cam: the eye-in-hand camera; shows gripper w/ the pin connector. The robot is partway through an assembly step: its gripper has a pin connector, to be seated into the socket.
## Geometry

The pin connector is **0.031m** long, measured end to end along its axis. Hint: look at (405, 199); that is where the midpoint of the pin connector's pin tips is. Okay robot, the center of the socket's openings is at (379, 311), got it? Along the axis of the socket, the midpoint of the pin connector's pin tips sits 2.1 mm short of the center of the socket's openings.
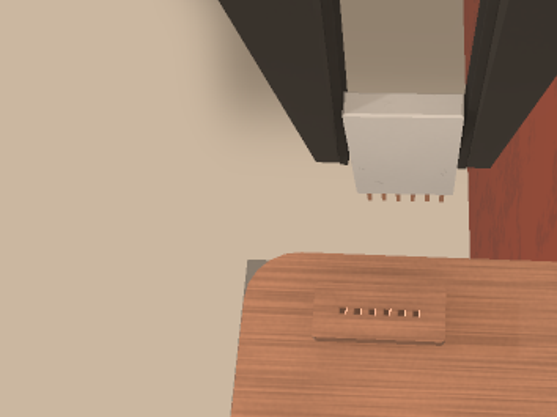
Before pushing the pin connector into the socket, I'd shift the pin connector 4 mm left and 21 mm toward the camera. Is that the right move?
Not yet. Swing the pin connector's tail end 2° right and 7° away from the camera, pivoting on its tip. Then make that move, and guide it straight in.
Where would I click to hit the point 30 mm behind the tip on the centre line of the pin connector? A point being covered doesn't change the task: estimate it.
(403, 106)
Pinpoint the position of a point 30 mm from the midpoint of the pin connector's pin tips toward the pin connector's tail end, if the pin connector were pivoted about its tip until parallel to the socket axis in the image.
(411, 81)
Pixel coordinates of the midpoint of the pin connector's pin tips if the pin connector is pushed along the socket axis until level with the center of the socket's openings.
(405, 205)
